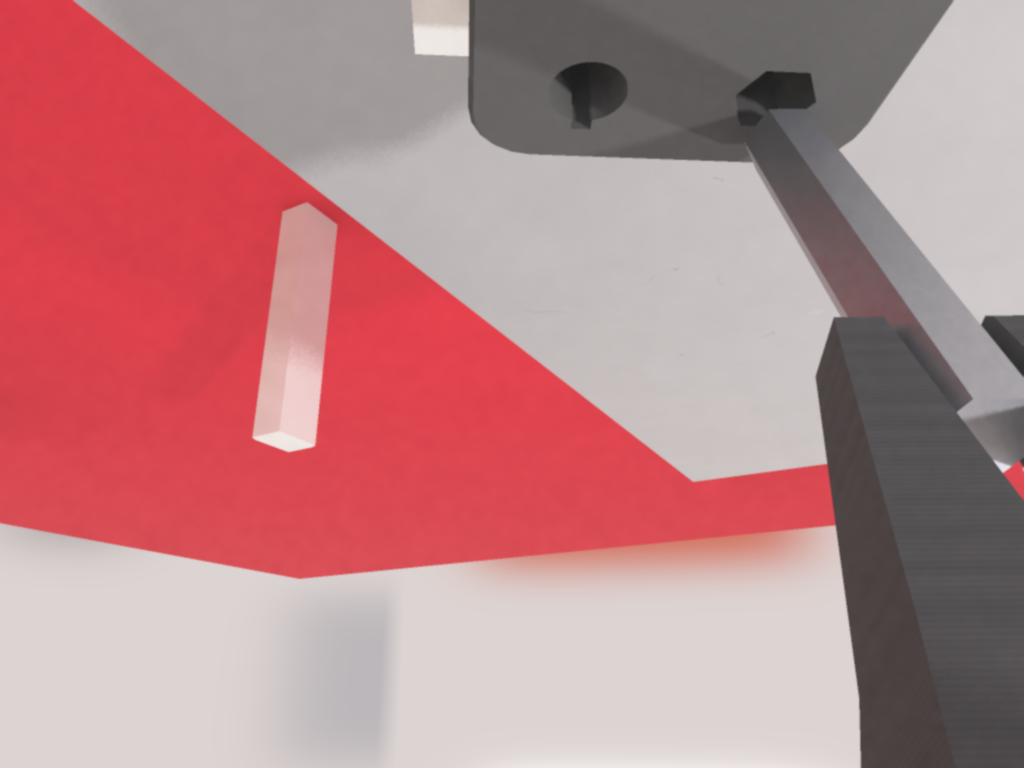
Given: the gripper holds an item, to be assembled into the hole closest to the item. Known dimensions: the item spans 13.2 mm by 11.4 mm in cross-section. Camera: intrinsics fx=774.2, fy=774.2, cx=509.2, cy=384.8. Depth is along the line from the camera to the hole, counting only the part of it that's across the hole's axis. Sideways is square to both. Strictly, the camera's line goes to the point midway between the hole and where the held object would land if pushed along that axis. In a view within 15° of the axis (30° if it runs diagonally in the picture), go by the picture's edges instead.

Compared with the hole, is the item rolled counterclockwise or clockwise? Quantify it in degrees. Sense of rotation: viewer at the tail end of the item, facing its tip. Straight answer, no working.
Counterclockwise, 4°

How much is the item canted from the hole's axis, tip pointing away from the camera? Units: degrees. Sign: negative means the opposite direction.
26

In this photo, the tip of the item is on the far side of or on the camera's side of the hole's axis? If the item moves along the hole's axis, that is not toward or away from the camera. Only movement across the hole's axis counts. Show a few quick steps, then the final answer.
Tip at (780, 140), hole at (773, 100)
Gap along the axis ≈ 3.8 mm
Pushed straight in, it lands at (777, 123)
Its miss has a component of 23.7 px away from the camera
Scale that way ≈ 3.65 px/mm
Offset = 23.7 / 3.65 = 6.5 mm
Final answer: Far side

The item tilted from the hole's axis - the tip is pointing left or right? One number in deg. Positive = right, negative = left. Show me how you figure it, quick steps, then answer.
Tip at (780, 140)
50 mm back along its center line: (882, 290)
If it were straight, that would be at (823, 395)
The difference has a component of 70.6 px right
At about 7.54 px/mm, that's 70.6 / 7.54 = 9.4 mm
Its tail end leans asin(9.4 / 50) = 11° that way, so its tip points left
Final answer: -11
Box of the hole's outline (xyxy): [732, 71, 815, 126]
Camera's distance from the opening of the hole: 15.3 cm
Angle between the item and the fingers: 0°
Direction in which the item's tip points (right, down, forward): [0.00, -0.64, 0.77]
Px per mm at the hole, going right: 6.1
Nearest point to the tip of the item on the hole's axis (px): (776, 117)
